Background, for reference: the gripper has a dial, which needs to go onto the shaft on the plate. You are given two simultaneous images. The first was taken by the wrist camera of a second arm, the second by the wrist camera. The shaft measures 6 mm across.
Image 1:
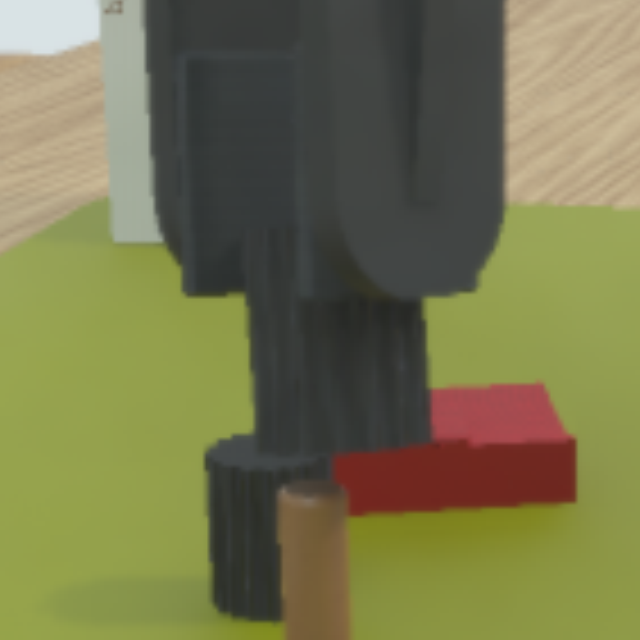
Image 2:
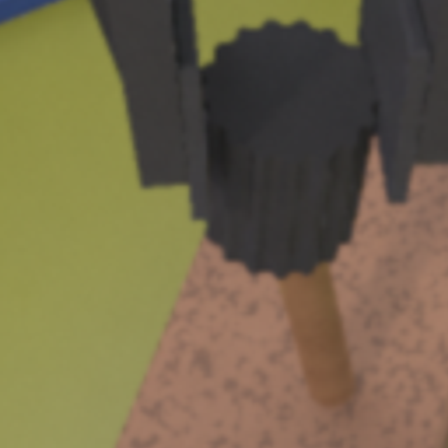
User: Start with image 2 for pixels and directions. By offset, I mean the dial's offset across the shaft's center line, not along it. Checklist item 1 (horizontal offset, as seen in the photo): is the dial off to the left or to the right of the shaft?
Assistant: Left
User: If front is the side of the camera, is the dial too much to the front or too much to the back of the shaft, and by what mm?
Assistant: Too much to the front, 3 mm.
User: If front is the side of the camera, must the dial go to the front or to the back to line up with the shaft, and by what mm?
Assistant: To the back, 3 mm.
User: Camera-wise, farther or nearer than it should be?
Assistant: Nearer
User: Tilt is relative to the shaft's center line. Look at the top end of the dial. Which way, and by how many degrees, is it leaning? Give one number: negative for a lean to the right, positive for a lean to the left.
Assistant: -11°
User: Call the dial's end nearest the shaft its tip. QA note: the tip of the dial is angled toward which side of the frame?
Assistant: Left
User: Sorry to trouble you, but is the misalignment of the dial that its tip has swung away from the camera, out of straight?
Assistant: Yes
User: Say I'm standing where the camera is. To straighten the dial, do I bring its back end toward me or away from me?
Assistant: Away
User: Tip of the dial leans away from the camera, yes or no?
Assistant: Yes
